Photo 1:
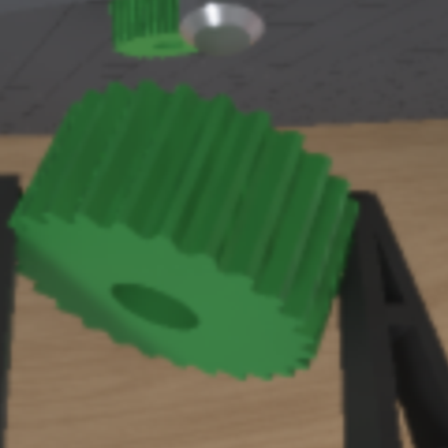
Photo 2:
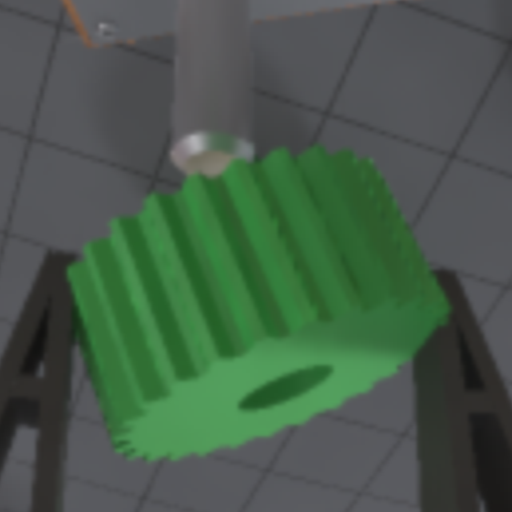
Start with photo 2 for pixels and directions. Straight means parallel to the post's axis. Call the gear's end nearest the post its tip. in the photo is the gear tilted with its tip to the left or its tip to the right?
left
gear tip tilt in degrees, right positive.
-21
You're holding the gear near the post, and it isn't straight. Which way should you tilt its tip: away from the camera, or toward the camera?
away
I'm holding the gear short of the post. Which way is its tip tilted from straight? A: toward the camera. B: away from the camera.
A
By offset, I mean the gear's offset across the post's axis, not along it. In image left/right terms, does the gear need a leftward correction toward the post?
Yes
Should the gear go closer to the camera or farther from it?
Farther
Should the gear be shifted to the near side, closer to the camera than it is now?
No
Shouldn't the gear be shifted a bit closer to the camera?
No
